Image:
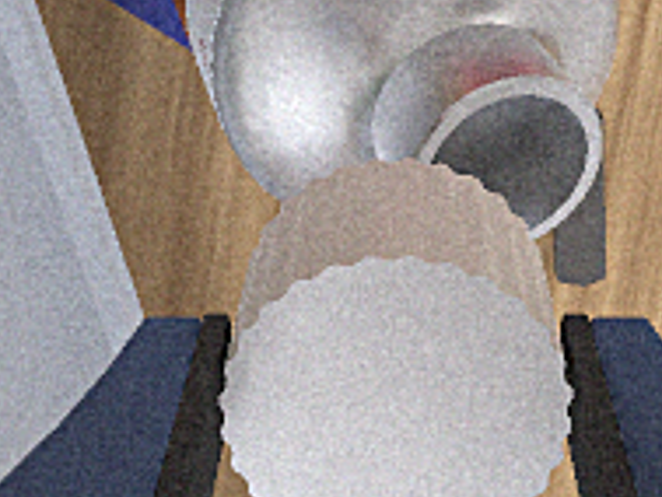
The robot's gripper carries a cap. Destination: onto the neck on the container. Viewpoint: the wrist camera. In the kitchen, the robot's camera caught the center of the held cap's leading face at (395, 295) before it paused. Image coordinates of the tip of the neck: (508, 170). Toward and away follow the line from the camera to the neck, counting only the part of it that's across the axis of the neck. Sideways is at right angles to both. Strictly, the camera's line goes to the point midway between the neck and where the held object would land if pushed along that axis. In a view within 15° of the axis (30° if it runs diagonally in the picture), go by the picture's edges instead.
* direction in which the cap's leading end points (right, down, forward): [0.00, -0.30, 0.95]
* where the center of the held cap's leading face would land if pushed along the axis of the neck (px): (351, 206)
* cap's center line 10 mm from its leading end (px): (395, 353)
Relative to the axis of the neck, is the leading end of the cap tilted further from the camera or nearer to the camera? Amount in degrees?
19° further
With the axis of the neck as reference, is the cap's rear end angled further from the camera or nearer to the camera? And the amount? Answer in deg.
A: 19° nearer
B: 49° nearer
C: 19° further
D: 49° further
A
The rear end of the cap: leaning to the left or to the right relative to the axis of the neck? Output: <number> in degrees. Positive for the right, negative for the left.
-12
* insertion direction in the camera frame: [-0.32, -0.46, 0.83]
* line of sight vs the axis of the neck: 43°
